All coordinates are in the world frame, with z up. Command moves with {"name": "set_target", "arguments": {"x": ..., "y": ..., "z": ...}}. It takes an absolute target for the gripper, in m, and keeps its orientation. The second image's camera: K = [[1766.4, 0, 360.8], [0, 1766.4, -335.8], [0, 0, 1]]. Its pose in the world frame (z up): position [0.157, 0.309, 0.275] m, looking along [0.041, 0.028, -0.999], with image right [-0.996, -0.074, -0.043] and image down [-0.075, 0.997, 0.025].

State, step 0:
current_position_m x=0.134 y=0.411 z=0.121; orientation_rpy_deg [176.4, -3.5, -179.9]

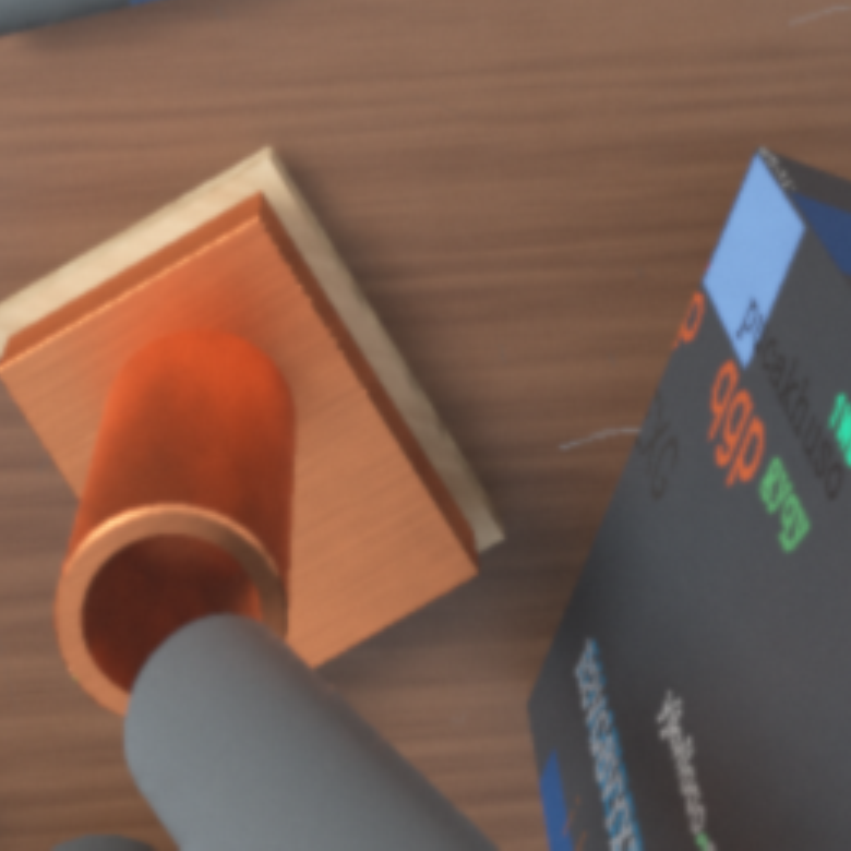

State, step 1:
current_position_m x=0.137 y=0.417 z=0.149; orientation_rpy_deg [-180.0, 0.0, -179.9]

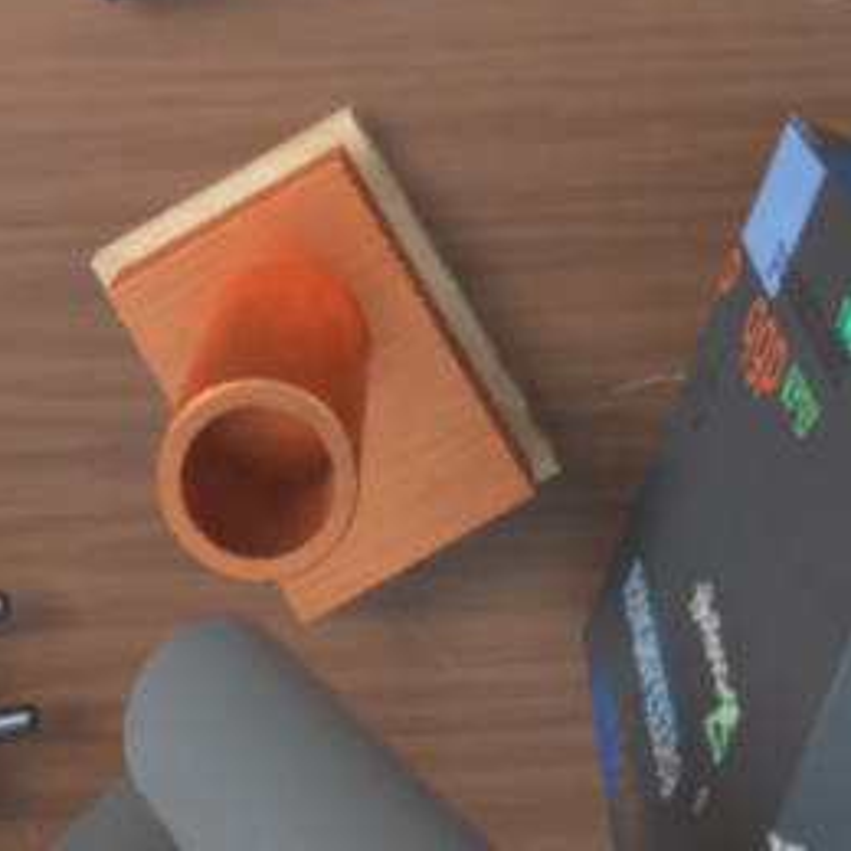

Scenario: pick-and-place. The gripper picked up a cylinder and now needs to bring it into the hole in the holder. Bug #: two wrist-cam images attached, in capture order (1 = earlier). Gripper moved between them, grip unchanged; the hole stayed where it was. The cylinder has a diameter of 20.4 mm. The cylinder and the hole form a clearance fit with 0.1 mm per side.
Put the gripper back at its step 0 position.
{"name": "set_target", "arguments": {"x": 0.134, "y": 0.411, "z": 0.121}}
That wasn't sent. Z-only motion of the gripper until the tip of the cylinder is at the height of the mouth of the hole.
{"name": "set_target", "arguments": {"x": 0.137, "y": 0.417, "z": 0.109}}
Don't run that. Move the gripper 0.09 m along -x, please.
{"name": "set_target", "arguments": {"x": 0.047, "y": 0.417, "z": 0.149}}
